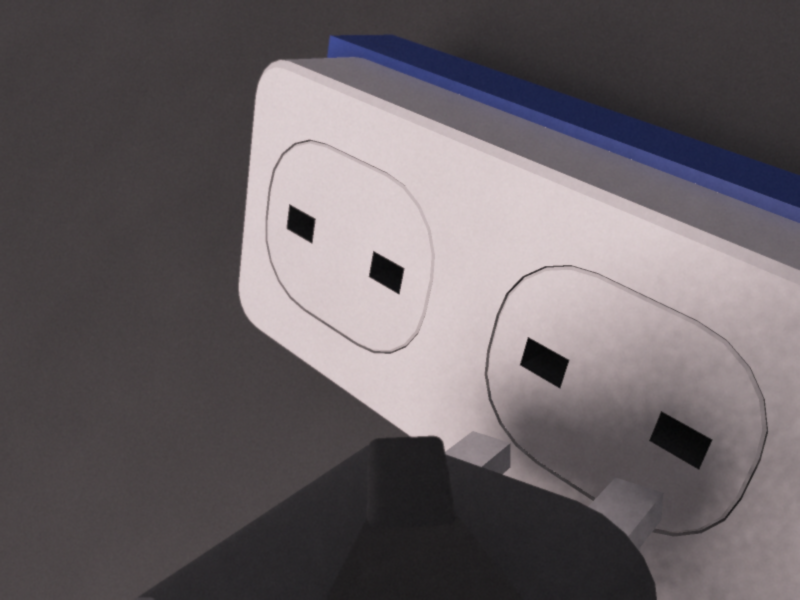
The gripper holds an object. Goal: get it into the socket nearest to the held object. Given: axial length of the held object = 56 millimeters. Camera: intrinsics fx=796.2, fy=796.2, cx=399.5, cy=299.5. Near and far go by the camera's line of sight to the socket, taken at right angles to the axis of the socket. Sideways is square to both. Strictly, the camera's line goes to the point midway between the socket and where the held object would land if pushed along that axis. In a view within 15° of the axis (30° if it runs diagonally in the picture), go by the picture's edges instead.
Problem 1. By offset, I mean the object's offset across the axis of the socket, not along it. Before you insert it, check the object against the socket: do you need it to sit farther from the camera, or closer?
Closer
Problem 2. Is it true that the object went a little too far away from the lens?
Yes
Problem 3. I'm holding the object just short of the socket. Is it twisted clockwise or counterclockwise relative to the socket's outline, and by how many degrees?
Counterclockwise, 15 degrees.
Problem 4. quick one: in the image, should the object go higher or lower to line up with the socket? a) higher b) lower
a
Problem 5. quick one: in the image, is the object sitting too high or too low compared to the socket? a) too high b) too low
b
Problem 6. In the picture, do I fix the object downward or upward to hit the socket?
Fix it upward in the picture.
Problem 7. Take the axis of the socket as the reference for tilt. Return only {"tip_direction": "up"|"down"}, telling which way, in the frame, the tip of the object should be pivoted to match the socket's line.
{"tip_direction": "down"}
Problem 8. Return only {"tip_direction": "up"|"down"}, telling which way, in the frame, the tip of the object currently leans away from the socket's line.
{"tip_direction": "up"}
